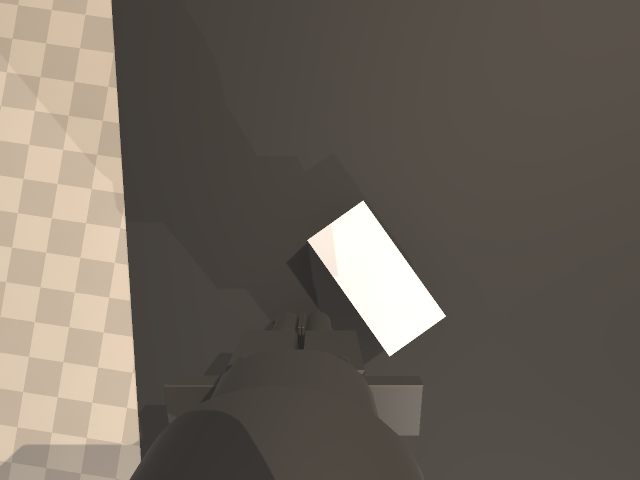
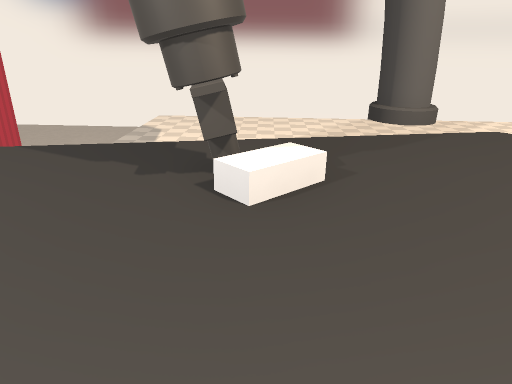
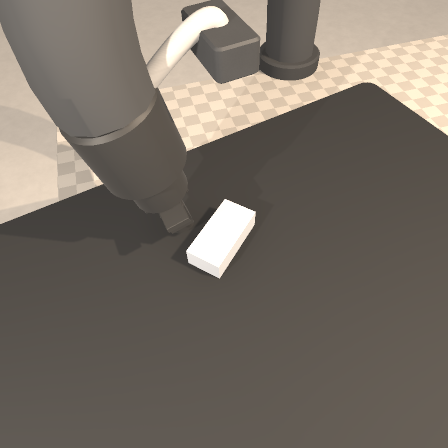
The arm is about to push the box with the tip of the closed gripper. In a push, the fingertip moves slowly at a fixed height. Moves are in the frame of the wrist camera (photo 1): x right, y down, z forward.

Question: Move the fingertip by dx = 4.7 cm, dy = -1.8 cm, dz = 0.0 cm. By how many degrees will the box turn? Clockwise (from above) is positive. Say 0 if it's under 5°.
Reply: -43

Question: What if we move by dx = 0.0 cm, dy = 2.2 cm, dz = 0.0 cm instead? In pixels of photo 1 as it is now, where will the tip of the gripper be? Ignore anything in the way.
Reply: (303, 369)

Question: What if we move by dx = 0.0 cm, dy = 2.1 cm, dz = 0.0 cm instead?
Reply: (303, 367)

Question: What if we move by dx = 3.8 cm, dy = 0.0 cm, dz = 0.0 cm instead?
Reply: (374, 328)

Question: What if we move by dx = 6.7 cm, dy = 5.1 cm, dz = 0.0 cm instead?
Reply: (427, 422)
